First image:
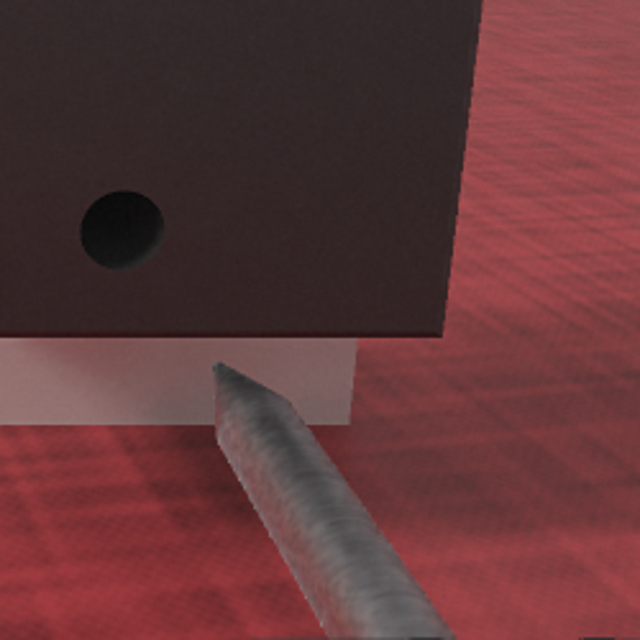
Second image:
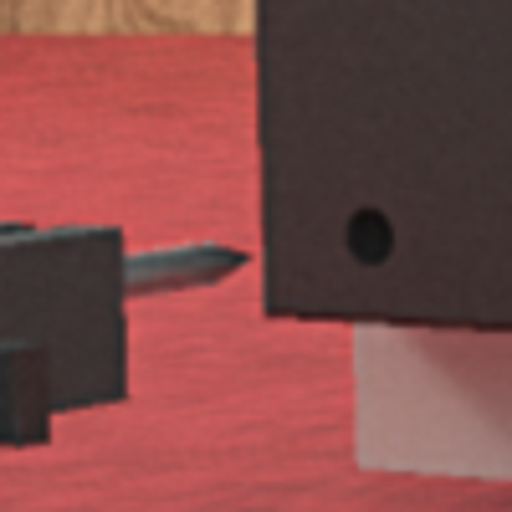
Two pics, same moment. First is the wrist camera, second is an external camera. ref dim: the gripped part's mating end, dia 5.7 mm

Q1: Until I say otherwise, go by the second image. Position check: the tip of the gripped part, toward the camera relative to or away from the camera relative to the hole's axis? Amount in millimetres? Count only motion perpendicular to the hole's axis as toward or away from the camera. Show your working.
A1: The second image: tip at [251, 257], hole at [369, 236]
The first image: tip at [218, 366], hole at [122, 230]
Let g be the gap along the axis, d the offset away from the second image's camera, and s the offset downward in the second image
s ≈ 0.2 mm
In the second image it looks 15.4 mm out along the axis: 0.61 g + 0.8 d = 15.4
In the first image it looks 0.8 mm across the axis (right is positive): -0.92 d - 0.39 s = 0.8
Solving: g = 26.5 mm, d = -1.0 mm
Answer: toward, 1.0 mm
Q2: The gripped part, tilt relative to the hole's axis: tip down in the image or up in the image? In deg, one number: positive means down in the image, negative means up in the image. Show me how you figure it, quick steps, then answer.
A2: Tip at [251, 257]
20 mm back along its center line: [152, 272]
If it were straight, that would be at [152, 272]
The difference has a component of 0.3 px down in the image
At about 8.01 px/mm, that's 0.3 / 8.01 = 0.0 mm
Its back end leans asin(0.0 / 20) = 0° that way
Answer: 0
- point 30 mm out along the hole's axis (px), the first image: [219, 388]
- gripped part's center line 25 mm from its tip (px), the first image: [358, 586]
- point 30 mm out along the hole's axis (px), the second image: [228, 258]
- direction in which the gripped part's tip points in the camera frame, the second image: [0.63, -0.07, 0.77]
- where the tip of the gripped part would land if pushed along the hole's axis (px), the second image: [375, 237]
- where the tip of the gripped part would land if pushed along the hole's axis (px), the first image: [132, 231]
